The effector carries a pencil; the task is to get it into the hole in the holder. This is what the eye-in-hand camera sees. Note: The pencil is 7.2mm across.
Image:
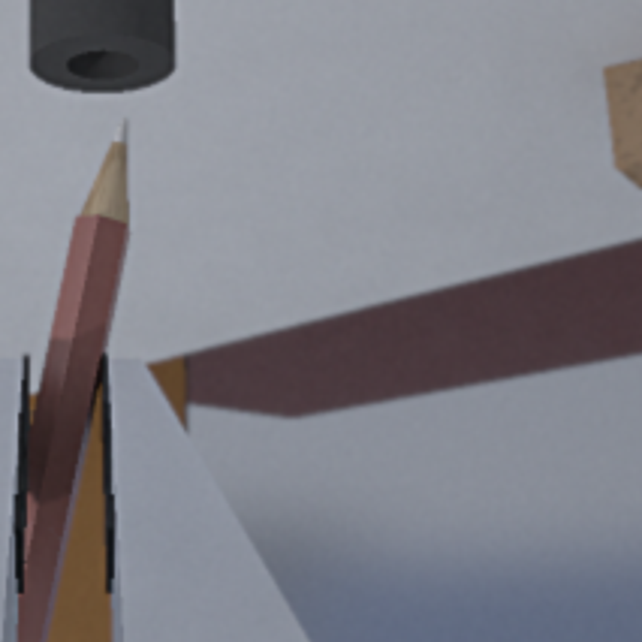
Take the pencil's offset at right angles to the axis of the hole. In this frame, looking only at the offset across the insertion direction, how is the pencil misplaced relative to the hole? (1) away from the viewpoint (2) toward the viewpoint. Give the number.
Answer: 1

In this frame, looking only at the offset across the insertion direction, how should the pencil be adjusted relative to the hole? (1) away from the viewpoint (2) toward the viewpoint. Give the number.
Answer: 2

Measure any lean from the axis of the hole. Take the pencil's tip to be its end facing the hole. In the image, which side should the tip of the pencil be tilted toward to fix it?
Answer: Left

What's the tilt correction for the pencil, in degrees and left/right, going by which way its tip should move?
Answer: 11° left

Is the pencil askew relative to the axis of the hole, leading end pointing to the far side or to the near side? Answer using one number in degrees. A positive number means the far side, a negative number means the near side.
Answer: 1

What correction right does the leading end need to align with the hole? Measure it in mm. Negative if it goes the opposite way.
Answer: -2.6

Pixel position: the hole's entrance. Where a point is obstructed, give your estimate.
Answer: x=102, y=65

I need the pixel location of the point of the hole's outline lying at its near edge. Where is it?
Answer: x=102, y=50

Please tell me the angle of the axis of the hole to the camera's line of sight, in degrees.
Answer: 66°

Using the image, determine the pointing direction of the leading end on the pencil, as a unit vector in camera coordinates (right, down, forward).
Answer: [0.20, -0.97, 0.13]

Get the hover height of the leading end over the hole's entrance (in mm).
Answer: 6.4 mm

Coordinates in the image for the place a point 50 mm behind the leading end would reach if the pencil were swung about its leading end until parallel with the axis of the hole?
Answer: x=128, y=535

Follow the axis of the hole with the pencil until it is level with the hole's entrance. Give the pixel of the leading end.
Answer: x=124, y=70

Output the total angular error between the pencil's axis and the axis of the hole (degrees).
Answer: 11°
